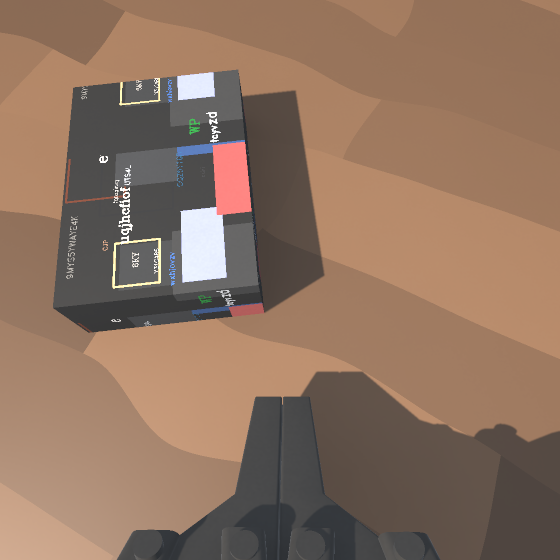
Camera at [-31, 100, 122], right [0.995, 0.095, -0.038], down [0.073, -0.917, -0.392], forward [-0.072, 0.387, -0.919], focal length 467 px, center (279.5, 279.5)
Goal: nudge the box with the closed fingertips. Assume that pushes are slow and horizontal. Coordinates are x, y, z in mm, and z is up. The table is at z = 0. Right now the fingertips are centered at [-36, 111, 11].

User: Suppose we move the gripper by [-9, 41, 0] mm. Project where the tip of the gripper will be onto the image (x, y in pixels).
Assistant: [262, 256]

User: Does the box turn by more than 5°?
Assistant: Yes
